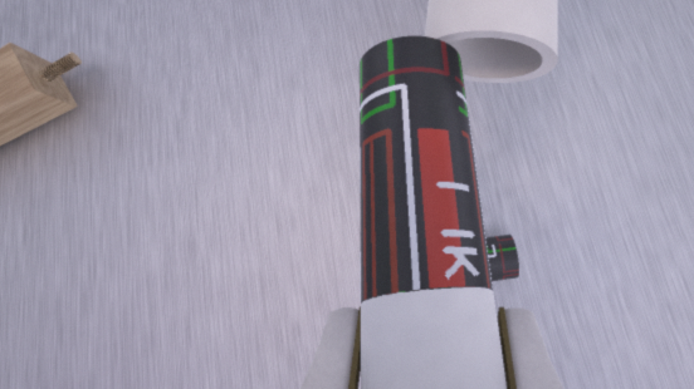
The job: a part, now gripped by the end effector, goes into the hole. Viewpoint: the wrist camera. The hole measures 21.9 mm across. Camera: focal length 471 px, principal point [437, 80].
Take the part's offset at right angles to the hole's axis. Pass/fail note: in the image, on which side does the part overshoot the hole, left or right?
Left

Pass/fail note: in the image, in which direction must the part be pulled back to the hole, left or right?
Right

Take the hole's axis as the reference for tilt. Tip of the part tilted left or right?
Left

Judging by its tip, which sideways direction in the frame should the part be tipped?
Right

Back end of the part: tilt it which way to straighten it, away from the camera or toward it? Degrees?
Away from the camera, 11°

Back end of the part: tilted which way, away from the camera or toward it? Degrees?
Toward the camera, 11°
